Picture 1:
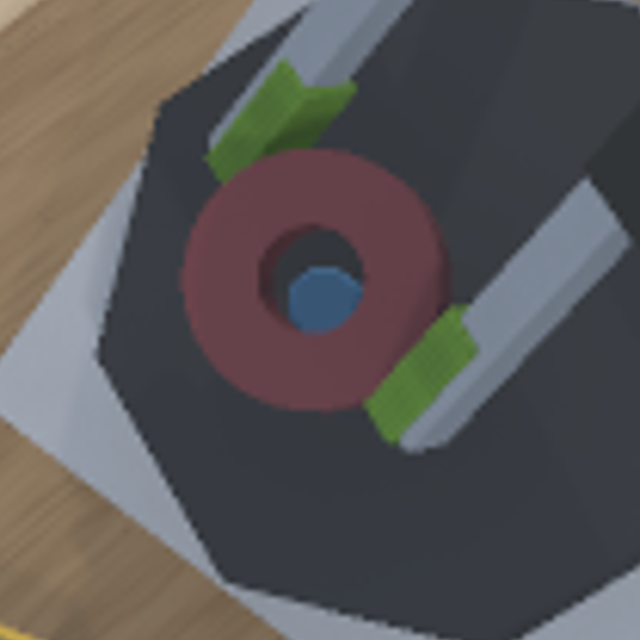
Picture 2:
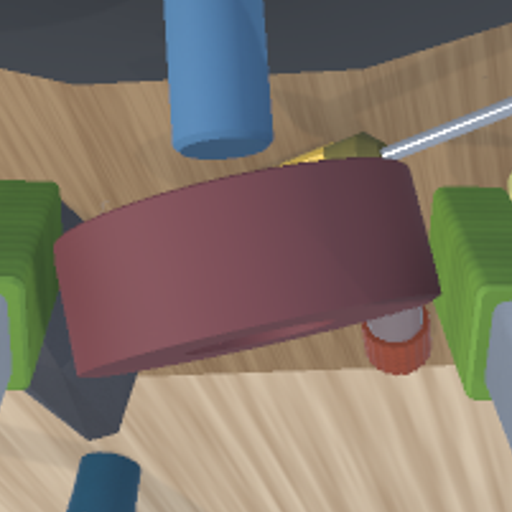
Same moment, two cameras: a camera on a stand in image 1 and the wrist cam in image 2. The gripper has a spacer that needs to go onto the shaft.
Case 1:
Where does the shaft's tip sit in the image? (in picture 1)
(322, 301)

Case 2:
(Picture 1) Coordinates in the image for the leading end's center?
(325, 283)

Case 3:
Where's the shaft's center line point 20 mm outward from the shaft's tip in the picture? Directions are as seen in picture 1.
(293, 281)

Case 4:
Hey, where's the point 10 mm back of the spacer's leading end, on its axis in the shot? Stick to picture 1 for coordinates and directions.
(315, 280)

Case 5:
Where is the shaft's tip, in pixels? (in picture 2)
(223, 149)

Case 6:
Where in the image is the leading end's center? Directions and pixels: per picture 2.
(230, 212)

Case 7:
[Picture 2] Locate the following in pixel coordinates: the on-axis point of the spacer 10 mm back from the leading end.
(249, 292)

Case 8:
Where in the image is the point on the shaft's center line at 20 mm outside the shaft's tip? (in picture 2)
(234, 309)

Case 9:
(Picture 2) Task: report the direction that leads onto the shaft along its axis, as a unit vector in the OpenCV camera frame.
[-0.06, -0.98, 0.19]

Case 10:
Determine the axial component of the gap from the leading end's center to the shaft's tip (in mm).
8.6 mm

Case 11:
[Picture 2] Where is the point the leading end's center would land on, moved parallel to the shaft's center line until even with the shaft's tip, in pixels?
(225, 143)

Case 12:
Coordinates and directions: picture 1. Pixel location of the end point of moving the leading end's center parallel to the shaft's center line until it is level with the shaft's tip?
(337, 292)

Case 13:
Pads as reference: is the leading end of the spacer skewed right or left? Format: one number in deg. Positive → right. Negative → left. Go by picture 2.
-13.5

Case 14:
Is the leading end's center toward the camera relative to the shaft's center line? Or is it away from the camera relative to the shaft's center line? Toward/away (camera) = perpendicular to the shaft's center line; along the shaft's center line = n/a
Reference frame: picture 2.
toward

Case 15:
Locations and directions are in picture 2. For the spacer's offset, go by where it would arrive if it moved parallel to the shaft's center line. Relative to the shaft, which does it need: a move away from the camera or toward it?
away

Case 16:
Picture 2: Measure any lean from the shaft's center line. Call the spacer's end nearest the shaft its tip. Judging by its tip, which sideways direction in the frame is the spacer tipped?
Left

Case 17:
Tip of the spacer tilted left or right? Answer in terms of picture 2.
Left

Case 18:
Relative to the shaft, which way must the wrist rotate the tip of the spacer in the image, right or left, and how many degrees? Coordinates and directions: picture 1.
Right, 4.3 degrees

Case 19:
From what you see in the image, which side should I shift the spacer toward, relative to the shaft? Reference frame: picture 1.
The left

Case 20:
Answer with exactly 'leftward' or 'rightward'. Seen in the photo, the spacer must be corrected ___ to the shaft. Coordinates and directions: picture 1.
leftward
